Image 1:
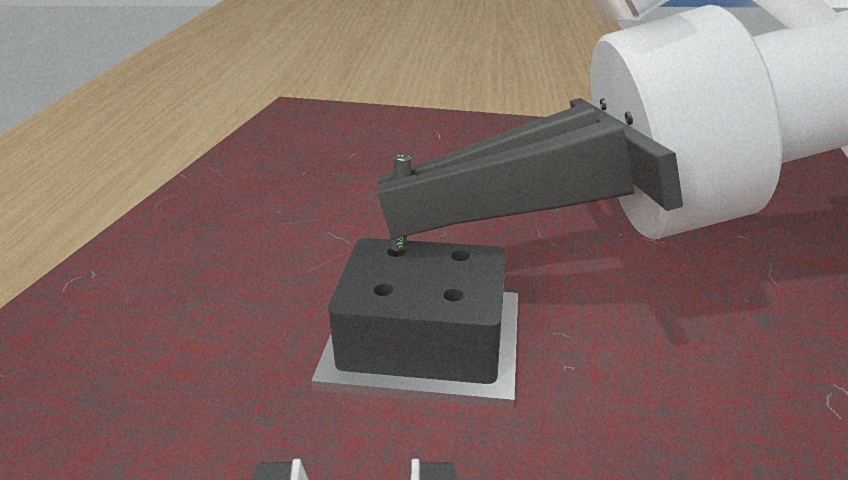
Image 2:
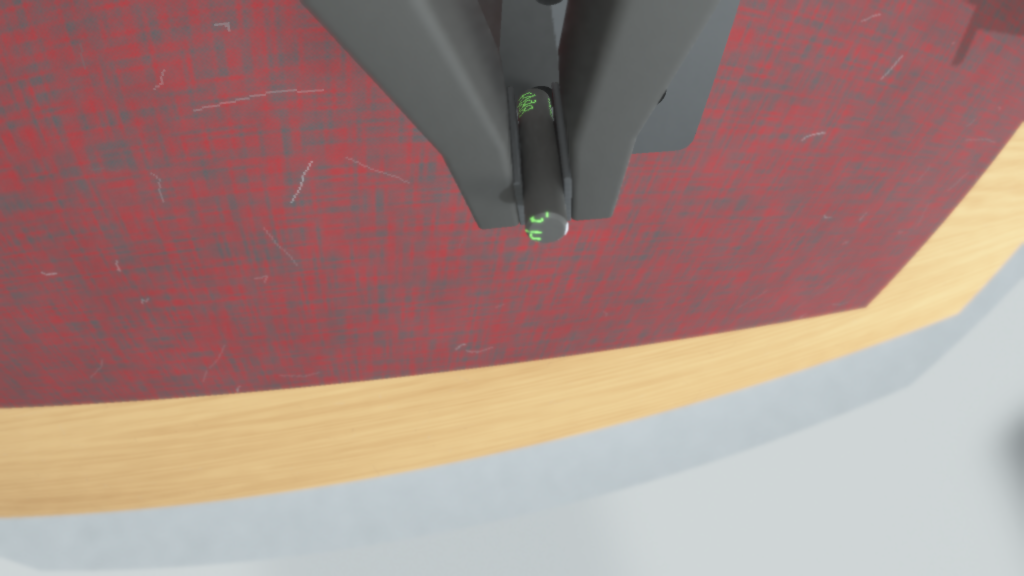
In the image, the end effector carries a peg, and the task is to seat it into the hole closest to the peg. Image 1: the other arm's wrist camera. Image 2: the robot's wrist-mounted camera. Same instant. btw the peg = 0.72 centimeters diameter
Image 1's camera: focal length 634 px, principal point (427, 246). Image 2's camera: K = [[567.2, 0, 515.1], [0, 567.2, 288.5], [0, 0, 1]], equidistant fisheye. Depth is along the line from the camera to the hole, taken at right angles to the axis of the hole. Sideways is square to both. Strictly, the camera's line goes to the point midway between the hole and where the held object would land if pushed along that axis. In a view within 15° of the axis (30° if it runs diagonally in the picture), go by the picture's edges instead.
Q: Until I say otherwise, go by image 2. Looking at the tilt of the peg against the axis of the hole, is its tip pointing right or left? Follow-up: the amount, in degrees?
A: 10 degrees right

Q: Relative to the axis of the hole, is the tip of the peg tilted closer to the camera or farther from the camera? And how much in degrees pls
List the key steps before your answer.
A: Tip at (533, 100)
30 mm back along its center line: (542, 190)
If it were straight, that would be at (576, 195)
The difference has a component of 14.7 px closer to the camera
At about 3.69 px/mm, that's 14.7 / 3.69 = 4.0 mm
Its rear end leans asin(4.0 / 30) = 8° that way, so its tip points farther from the camera
=> 8 degrees farther

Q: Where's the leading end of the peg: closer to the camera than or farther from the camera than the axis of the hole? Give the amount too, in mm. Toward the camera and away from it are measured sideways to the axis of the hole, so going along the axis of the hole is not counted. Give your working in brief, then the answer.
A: Image 2: tip at (533, 100), hole at (538, 100)
Image 1: tip at (398, 248), hole at (396, 251)
Let g be the gap along the axis, d the offset away from image 2's camera, and s the offset to the right in image 2
s ≈ -1.0 mm
In image 2 it looks -0.4 mm out along the axis: 0.63 g + 0.78 d = -0.4
In image 1 it looks 1.3 mm out along the axis: 0.84 g - 0.12 d - 0.53 s = 1.3
Solving: g = 0.8 mm, d = -1.1 mm
=> 1.1 mm closer
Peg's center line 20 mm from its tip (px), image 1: (400, 203)
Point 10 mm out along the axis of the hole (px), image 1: (395, 231)
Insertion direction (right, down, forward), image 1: [0.01, 0.84, 0.54]
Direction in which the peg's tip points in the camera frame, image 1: [-0.06, 0.93, 0.36]
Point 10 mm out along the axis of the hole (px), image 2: (551, 128)
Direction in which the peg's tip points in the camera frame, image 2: [-0.03, -0.78, 0.63]
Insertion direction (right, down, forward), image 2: [-0.24, -0.79, 0.56]
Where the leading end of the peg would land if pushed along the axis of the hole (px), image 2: (532, 98)
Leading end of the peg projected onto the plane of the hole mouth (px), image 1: (398, 250)

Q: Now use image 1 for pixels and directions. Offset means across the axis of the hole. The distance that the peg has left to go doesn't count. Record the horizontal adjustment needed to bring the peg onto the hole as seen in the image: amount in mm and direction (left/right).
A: 0.9 mm left

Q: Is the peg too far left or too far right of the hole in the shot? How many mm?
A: Right, 0.9 mm
